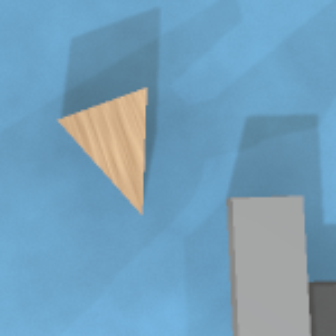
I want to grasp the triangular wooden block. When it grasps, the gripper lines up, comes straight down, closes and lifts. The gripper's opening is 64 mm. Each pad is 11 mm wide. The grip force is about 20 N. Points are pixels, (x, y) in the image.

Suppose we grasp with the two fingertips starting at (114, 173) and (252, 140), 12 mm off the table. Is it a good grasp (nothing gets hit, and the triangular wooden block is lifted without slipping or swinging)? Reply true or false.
false
